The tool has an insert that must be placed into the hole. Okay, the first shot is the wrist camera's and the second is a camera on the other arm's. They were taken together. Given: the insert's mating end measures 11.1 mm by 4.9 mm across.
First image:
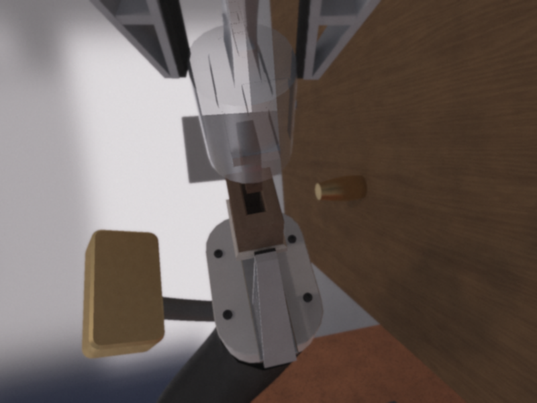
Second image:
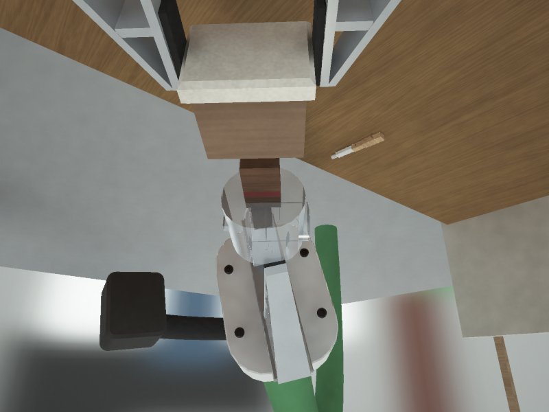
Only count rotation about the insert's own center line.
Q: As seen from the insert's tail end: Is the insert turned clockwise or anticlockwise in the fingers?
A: anticlockwise
